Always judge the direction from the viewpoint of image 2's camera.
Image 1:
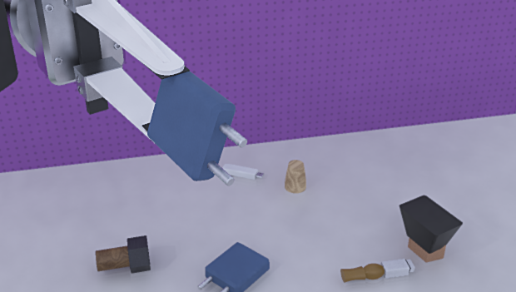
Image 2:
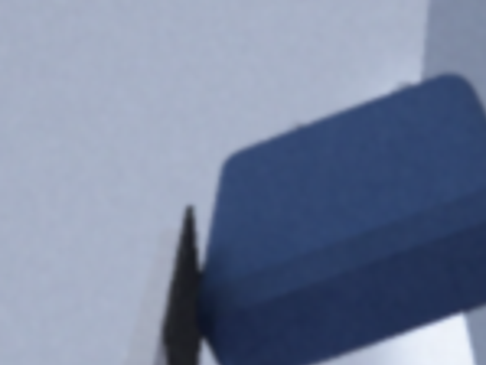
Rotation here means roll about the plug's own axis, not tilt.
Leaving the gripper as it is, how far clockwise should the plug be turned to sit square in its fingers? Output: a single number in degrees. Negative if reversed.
19.8
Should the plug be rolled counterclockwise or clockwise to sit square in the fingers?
Clockwise
